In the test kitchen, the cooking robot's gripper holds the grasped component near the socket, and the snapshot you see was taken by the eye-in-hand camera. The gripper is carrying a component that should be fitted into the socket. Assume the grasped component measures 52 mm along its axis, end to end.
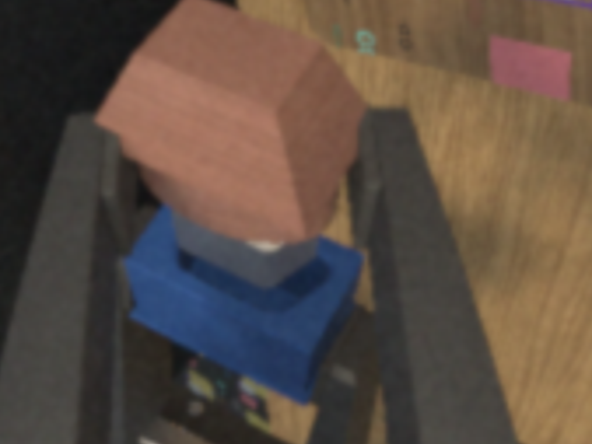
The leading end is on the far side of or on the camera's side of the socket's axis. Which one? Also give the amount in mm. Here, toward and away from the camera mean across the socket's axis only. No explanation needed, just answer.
0.7 mm to the camera's side

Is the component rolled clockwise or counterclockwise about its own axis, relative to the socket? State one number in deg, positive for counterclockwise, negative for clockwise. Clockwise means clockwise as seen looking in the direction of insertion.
0.0

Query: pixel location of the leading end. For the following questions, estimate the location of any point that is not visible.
[236, 245]

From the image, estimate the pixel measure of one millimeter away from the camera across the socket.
4.5

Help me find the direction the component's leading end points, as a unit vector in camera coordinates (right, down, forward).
[0.00, 0.54, 0.84]

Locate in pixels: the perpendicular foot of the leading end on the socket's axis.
[244, 242]

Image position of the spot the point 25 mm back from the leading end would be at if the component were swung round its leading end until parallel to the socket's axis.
[233, 166]

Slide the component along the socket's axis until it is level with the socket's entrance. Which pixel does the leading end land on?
[237, 260]

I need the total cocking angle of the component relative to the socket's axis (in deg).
0.2
